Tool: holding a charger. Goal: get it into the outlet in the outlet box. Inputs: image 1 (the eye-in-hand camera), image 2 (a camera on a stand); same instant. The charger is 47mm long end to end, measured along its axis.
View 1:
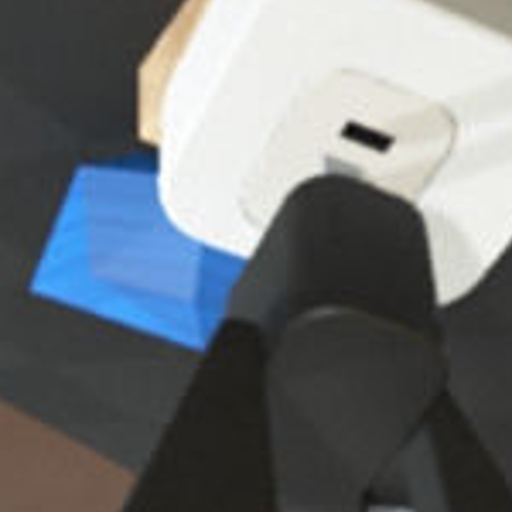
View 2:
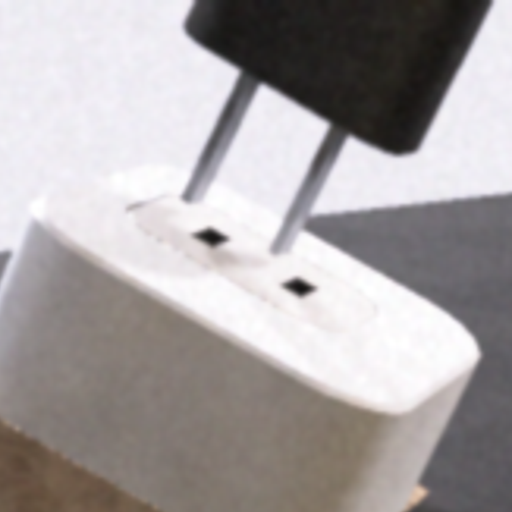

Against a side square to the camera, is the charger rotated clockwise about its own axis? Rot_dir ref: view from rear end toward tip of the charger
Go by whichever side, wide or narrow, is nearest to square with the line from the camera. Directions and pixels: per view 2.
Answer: Yes
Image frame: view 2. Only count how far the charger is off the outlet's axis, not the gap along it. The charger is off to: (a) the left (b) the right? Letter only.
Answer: a
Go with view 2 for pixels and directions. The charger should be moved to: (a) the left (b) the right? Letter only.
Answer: b
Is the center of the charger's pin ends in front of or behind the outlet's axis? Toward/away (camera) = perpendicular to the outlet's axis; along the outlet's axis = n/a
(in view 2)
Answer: Behind
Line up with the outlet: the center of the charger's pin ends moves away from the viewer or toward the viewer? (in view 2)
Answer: Toward
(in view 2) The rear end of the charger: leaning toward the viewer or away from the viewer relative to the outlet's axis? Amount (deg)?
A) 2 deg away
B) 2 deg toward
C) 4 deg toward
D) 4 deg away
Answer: D
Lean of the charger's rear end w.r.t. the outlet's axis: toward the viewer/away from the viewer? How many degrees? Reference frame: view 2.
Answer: Away, 4 deg
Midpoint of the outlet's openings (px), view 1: [346, 169]
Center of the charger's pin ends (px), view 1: [320, 194]
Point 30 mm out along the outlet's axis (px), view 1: [367, 302]
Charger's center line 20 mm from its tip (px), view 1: [323, 275]
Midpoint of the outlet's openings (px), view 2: [255, 262]
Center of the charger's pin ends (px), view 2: [234, 228]
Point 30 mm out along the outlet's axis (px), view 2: [354, 40]
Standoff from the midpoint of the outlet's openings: 1.8 mm
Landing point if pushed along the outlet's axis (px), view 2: [228, 241]
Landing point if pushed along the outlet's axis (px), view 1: [320, 187]
